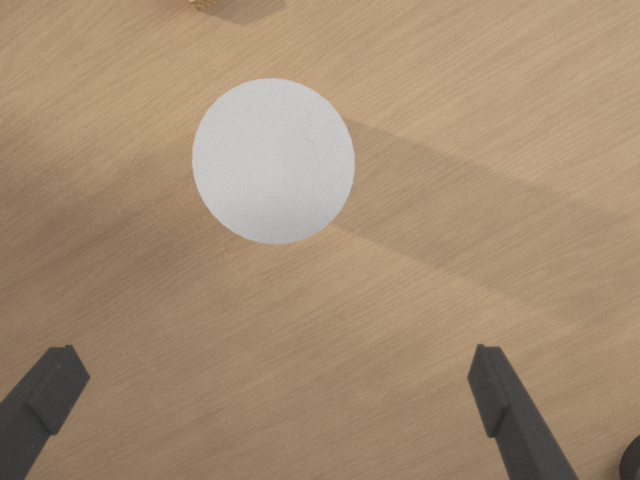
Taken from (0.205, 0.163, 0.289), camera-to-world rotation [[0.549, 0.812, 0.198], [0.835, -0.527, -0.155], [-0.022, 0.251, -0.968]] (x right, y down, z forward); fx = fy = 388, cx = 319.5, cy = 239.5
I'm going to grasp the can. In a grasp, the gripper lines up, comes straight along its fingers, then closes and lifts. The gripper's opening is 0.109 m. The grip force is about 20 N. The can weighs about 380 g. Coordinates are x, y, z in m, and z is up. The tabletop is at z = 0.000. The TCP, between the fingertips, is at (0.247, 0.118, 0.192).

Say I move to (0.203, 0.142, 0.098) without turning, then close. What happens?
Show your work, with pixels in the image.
Open fingertips: (177, 163) and (402, 160)
Their height above the table: 0.098 m
Way in: clear.
The fingers overlap it by 0.015 m from their tips.
Width at the pads: 0.073 m
Once gripped, the pads press on it head-on.
Weight: about 380 g
Center of mass: (286, 159)
The pads can hold that.
Answer: It's held firmly, and lifts cleanly.

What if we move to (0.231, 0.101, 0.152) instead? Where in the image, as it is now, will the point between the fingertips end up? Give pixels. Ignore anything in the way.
(228, 291)

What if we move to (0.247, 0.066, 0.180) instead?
(152, 414)

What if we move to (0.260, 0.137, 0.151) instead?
(349, 302)

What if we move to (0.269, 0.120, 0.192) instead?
(323, 413)

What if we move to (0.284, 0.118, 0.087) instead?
(337, 307)

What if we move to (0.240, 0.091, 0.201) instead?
(173, 410)

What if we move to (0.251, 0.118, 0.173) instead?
(290, 339)
